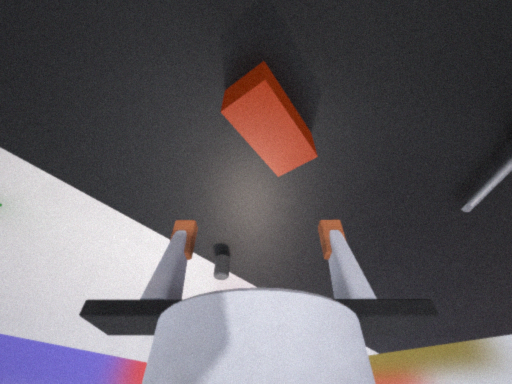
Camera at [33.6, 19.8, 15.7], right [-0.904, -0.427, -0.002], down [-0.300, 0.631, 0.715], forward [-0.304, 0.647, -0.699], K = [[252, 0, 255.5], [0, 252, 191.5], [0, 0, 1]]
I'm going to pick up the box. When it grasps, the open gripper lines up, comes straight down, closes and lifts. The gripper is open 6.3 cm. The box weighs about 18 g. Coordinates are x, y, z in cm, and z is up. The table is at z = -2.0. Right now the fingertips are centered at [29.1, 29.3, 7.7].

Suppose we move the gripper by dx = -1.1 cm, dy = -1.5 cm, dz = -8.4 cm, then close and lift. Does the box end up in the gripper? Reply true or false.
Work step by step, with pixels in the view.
Open fingertips: [236, 123] and [323, 123]
Their height above the table: 1.3 cm
Way in: clear.
The fingers overlap it by 1.8 cm from their tips.
Width at the pads: 4.4 cm
Once gripped, the pads press on it about 25° from head-on.
Weight: about 18 g
Center of mass: [271, 123], 0.1 cm horizontally from the middle of where it's gripped
The pads can hold that.
Answer: true

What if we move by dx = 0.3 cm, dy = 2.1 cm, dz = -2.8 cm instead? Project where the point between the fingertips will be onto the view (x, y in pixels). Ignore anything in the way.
[239, 206]

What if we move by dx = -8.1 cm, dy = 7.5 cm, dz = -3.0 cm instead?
[303, 266]

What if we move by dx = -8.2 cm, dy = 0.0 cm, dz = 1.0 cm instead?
[382, 273]

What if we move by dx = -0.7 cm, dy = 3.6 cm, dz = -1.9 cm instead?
[243, 233]
